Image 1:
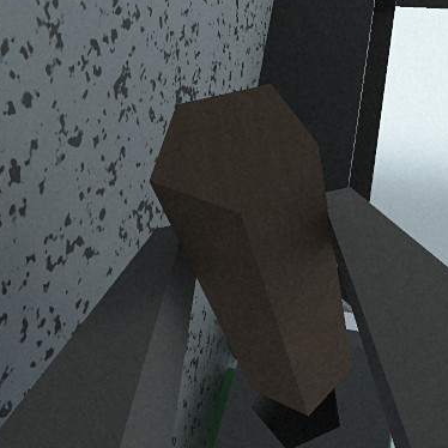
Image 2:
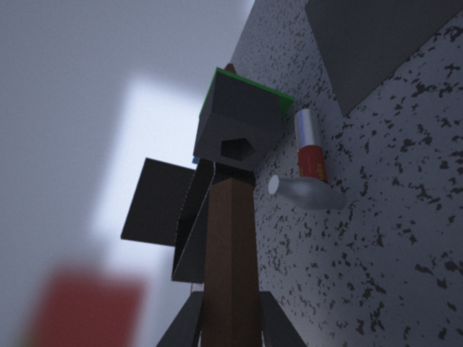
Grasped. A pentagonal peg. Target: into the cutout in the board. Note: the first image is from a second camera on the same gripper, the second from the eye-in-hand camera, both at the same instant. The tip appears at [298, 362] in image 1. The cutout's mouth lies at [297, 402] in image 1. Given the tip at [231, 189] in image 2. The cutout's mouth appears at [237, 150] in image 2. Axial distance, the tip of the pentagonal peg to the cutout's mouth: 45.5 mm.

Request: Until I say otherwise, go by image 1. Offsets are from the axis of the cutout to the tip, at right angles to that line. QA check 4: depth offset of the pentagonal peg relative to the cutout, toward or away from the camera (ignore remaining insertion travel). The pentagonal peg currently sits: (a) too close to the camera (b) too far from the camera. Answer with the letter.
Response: a
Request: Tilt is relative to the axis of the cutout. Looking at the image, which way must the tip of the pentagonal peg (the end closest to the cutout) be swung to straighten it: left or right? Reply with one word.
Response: left
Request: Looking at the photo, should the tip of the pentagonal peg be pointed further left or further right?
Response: It should be pointed further left.
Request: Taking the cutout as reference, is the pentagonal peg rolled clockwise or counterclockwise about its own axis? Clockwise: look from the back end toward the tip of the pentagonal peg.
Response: Counterclockwise
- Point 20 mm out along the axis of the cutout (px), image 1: [293, 383]
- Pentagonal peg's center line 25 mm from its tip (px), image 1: [289, 331]
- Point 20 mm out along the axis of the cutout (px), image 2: [236, 166]
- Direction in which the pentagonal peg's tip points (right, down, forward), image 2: [0.00, -0.84, 0.55]
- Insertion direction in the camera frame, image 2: [0.05, -0.84, 0.54]
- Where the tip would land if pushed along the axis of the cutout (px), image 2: [233, 147]
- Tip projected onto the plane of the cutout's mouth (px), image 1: [307, 408]
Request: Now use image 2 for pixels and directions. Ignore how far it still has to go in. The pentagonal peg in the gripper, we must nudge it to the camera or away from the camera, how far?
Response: Away from the camera, 3.0 mm.
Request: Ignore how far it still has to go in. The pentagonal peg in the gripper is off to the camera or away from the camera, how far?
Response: To the camera, 3.0 mm.
